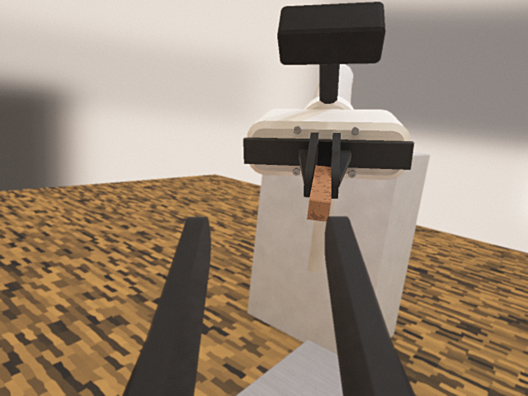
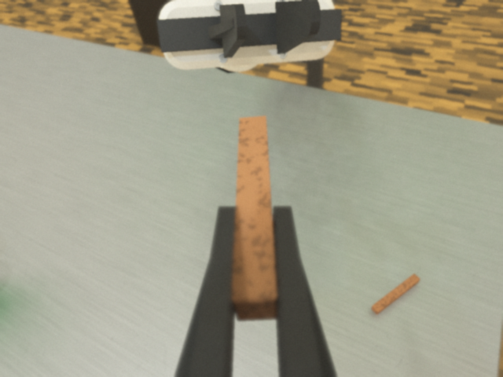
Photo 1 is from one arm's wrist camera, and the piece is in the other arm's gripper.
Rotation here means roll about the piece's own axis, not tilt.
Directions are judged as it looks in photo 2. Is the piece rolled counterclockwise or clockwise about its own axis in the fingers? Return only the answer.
counterclockwise
